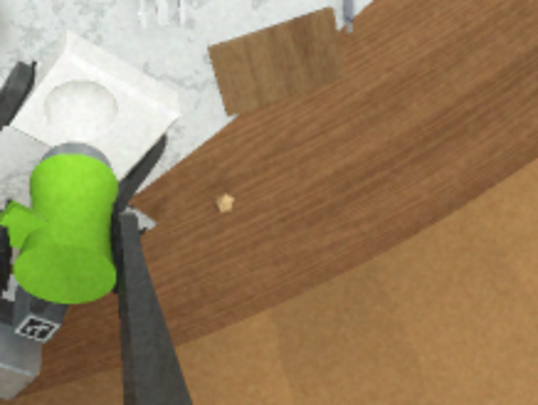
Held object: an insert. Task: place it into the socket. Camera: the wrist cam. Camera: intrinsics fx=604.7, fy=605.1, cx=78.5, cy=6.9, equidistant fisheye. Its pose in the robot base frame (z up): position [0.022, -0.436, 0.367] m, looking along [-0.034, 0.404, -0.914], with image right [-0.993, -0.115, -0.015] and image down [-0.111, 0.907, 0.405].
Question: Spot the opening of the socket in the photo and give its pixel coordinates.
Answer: (80, 111)
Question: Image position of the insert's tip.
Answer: (75, 167)
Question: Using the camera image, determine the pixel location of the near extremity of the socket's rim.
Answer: (81, 81)
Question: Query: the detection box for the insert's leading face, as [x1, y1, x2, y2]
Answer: [41, 142, 110, 191]
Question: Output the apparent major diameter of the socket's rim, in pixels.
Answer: 71 px
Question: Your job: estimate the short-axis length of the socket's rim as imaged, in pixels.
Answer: 57 px
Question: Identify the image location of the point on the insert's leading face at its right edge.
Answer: (110, 169)
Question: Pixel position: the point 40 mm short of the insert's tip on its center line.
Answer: (64, 273)
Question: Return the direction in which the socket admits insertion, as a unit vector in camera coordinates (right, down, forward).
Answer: [0.02, -0.44, 0.90]
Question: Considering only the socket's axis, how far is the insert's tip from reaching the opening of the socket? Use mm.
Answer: 23.4 mm
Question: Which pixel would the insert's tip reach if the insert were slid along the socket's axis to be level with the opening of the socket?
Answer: (77, 121)
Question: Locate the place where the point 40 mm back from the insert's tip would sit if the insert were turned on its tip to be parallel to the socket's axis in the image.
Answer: (71, 269)
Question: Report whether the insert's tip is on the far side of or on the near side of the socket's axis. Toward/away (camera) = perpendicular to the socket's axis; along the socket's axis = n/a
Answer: far side
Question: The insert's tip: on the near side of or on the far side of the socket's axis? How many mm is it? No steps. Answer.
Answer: far side, 4.4 mm
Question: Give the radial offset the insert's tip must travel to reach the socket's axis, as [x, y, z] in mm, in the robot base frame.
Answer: [-0.5, -4.4, 0.2]
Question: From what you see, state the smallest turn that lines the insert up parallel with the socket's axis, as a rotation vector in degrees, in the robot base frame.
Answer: [3, -2, 0]
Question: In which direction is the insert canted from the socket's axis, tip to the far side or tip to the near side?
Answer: near side
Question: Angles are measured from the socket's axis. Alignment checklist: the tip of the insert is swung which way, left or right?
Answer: right
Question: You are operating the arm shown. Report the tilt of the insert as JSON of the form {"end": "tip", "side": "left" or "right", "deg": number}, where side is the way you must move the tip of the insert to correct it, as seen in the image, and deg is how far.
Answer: {"end": "tip", "side": "left", "deg": 2}
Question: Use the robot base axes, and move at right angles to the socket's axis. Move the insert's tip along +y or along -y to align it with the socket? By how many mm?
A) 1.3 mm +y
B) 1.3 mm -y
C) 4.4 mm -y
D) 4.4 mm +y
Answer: C
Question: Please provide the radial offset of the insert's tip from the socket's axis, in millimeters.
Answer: 4.5 mm
